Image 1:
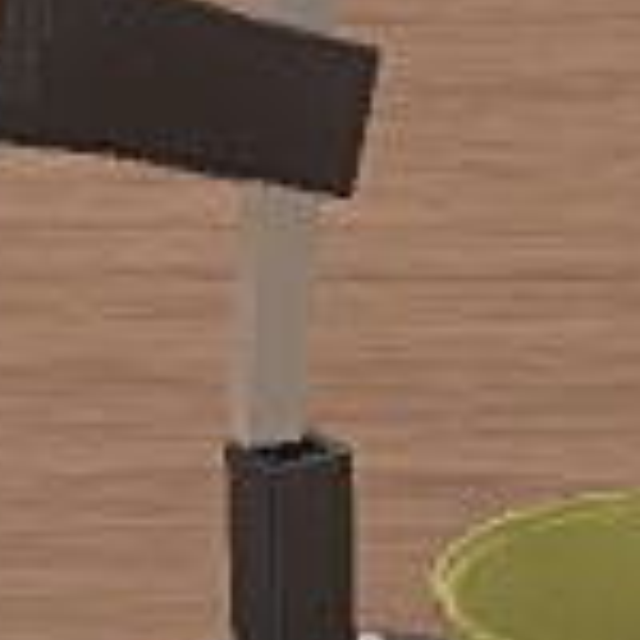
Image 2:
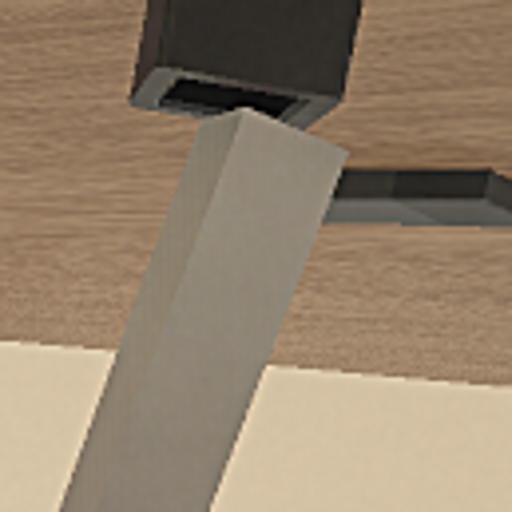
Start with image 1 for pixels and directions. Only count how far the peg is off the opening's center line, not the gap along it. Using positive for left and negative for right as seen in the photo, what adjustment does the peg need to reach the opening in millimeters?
-3.7 mm
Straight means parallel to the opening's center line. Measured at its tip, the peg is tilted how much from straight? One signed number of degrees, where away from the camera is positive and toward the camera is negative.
+7.9°
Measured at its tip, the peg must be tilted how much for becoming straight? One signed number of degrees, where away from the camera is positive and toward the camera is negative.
-7.9°
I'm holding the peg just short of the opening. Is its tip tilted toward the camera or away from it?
Away from the camera.
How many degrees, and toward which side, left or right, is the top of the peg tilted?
5.6 degrees, right
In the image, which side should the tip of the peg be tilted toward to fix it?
Right
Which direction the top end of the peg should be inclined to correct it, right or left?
It should be inclined to the left.
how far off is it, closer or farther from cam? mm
farther, 1.9 mm
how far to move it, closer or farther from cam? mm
closer, 1.9 mm
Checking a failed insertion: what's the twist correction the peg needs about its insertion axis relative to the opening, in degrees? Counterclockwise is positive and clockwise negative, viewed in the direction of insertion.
11.0°
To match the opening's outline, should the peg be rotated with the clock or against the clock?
against
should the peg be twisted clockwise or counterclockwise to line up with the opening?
counterclockwise
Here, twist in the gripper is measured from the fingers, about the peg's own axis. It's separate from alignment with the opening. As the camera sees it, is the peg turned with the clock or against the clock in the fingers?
with
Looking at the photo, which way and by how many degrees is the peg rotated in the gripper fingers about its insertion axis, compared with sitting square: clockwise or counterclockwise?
clockwise, 10.7°
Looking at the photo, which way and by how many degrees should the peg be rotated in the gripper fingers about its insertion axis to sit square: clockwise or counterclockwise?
counterclockwise, 10.7°
